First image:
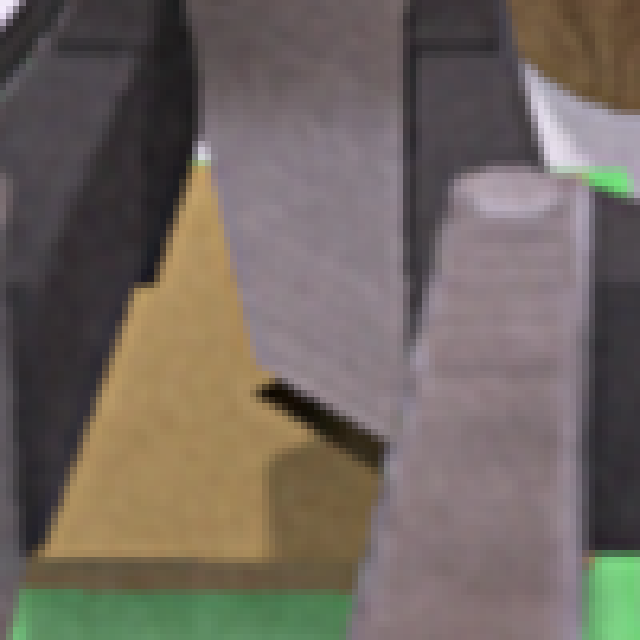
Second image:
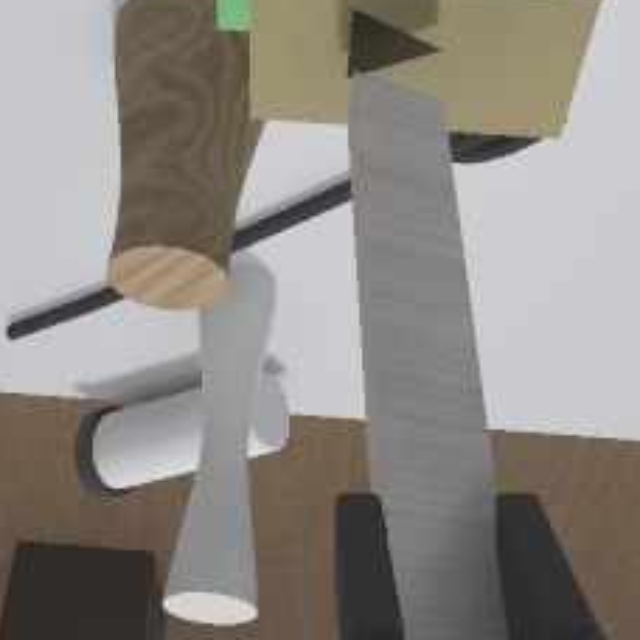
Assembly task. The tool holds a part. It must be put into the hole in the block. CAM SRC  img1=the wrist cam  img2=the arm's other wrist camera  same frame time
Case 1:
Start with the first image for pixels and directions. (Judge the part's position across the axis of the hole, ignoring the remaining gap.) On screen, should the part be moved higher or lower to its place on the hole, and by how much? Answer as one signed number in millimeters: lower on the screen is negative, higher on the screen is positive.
-1 mm

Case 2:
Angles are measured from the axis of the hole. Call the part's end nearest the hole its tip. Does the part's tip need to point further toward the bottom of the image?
No

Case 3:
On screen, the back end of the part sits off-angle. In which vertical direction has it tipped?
Up

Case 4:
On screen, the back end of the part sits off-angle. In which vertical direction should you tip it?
Down

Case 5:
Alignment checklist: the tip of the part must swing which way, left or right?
left
